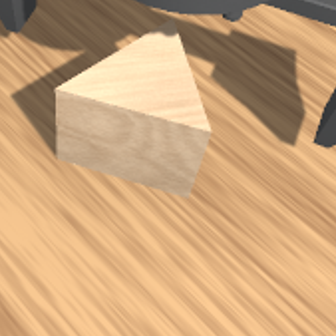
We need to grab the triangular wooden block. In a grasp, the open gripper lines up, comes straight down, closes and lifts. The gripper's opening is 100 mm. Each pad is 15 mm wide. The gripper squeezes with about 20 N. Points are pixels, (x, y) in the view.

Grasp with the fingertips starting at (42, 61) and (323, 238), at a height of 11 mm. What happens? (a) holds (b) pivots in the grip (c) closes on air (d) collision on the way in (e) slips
a
